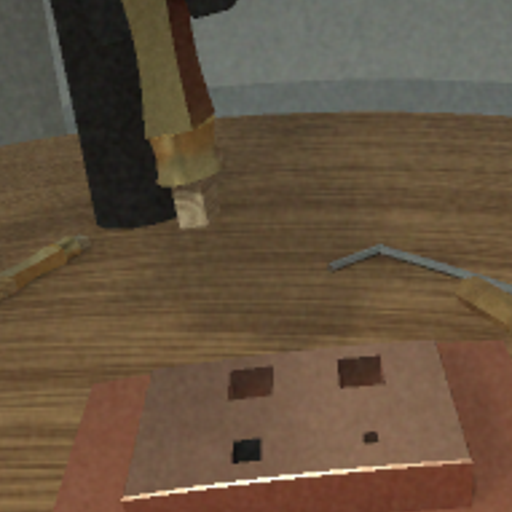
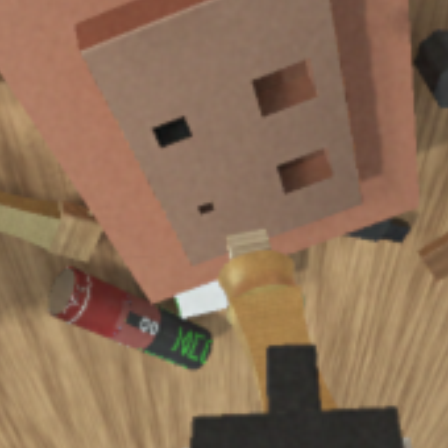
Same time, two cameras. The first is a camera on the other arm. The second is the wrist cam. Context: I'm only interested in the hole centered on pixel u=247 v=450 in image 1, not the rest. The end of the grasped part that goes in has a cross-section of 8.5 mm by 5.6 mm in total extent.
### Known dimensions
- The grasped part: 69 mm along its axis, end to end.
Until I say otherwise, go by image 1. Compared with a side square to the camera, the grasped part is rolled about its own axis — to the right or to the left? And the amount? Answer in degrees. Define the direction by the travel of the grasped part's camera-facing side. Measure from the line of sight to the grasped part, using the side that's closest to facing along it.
Hard to tell from this view: probably between 37° left and 8° left. I'd look again from closer, or from another side.

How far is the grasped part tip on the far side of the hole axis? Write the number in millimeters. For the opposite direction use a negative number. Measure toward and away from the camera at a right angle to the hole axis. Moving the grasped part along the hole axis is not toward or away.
+10.8

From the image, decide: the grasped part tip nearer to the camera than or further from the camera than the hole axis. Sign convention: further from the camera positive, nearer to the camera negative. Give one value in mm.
+10.8

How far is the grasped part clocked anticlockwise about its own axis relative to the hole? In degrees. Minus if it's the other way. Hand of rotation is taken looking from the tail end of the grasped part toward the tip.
-12

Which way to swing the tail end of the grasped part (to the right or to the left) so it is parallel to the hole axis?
right

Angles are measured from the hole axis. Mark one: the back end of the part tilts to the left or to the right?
left

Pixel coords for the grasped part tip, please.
(200, 220)

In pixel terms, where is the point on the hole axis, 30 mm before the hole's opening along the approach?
(227, 325)

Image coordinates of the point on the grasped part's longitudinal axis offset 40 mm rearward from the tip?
(162, 28)

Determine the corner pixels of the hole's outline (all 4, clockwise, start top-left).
(233, 441), (261, 437), (261, 460), (231, 464)

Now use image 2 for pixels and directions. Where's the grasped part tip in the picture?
(246, 242)

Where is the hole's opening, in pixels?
(172, 132)

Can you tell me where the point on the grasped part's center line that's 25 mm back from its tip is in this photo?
(271, 325)

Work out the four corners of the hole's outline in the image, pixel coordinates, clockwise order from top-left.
(151, 128), (184, 115), (192, 136), (160, 148)

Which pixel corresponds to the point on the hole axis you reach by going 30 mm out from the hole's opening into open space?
(192, 210)

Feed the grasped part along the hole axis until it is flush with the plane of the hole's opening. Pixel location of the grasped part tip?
(205, 106)

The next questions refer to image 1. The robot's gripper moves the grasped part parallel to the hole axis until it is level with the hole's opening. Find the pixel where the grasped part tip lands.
(233, 427)

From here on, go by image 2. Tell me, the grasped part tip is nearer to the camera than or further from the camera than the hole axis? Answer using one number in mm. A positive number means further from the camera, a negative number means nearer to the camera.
-4.5

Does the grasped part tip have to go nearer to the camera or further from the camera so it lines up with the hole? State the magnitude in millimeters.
further, 4.5 mm
